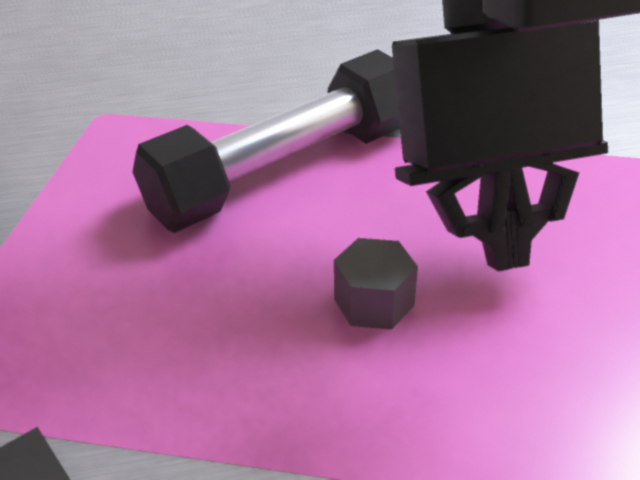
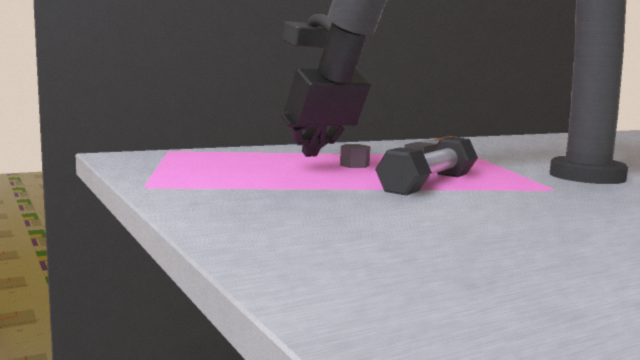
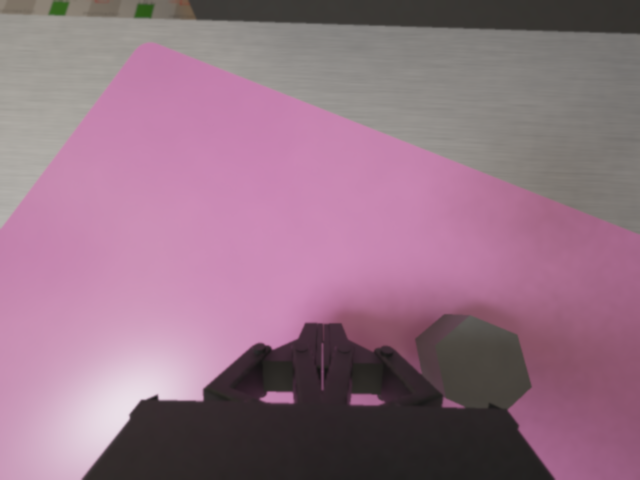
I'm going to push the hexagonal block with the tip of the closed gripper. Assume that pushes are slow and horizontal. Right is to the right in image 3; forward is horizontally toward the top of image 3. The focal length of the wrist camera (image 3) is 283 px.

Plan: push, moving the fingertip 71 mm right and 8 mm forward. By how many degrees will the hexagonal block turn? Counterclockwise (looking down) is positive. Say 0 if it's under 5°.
-48

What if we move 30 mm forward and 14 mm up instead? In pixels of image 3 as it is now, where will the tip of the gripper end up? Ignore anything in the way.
(322, 263)

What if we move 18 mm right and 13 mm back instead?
(364, 367)
